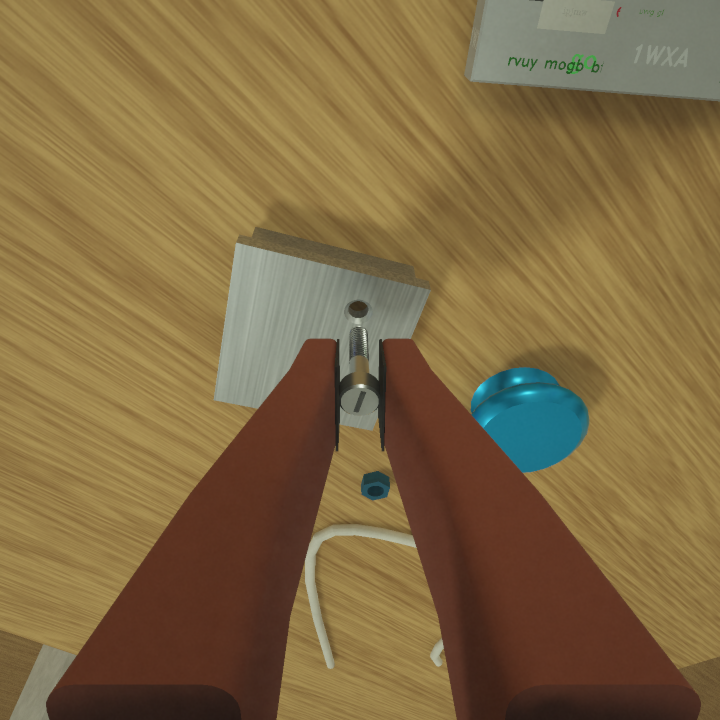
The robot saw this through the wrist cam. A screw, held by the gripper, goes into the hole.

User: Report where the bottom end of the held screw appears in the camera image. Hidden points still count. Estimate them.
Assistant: (358, 333)
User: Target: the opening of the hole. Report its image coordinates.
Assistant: (358, 312)
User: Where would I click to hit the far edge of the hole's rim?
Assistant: (358, 320)
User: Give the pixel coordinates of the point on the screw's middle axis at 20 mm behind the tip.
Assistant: (359, 372)
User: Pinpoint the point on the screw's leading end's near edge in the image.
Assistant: (358, 325)
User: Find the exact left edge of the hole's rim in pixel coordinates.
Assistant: (348, 312)
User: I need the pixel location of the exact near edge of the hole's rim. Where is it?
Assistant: (358, 303)
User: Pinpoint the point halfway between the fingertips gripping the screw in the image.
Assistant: (359, 377)
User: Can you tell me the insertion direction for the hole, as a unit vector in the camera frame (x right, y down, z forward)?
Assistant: [0.00, -0.62, 0.79]
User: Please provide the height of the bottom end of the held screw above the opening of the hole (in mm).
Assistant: 11.9
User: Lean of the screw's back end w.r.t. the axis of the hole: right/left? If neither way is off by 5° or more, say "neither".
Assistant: neither
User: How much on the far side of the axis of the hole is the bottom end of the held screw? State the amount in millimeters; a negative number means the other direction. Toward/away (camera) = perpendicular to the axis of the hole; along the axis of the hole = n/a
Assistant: 0.3
